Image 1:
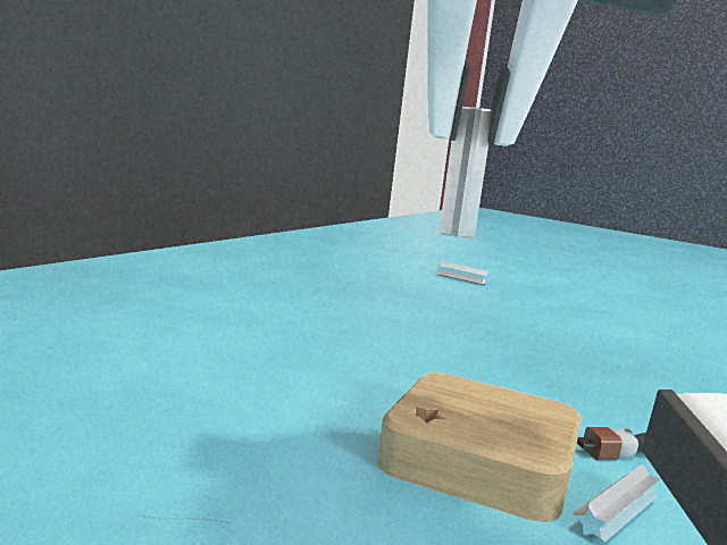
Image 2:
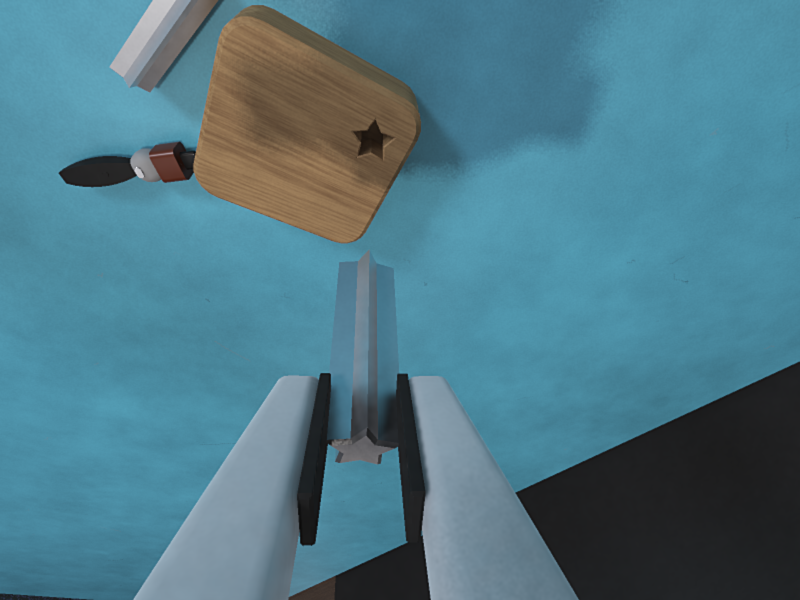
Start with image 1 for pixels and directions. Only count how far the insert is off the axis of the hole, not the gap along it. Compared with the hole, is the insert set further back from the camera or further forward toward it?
Further back
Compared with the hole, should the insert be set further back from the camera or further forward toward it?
Further forward
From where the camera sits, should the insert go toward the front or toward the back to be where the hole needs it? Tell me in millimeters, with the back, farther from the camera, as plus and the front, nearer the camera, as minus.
-1.2 mm
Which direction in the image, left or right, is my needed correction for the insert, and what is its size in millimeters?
Left, 1.4 mm
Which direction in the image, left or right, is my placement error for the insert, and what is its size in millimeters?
Right, 1.4 mm
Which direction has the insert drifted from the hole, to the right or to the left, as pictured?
It has drifted to the right.
